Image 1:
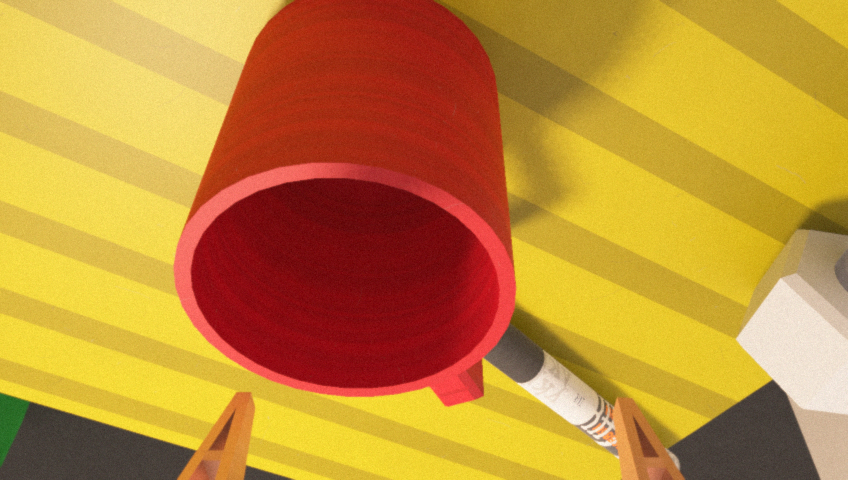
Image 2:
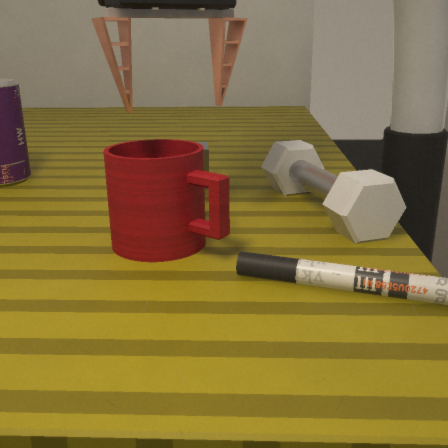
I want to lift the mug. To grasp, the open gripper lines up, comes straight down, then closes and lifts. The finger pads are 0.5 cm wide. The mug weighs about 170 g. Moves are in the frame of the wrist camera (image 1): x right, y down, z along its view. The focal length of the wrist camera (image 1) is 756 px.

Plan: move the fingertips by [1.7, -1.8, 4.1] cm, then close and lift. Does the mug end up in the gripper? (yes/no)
yes
